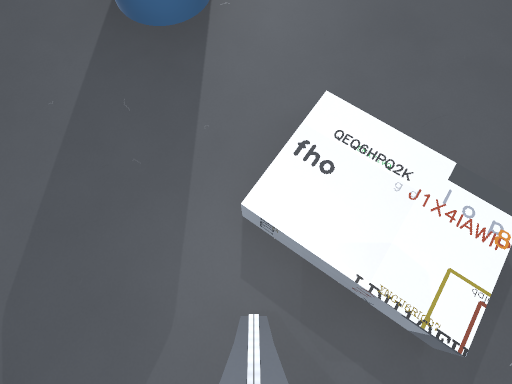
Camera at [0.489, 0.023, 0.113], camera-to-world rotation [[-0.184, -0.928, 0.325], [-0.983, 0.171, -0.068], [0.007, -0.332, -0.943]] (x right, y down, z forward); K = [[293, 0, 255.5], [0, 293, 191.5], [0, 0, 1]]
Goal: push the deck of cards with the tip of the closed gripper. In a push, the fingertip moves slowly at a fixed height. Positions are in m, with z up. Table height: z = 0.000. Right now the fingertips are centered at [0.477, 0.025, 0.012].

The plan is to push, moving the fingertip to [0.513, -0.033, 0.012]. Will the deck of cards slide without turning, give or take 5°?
Yes
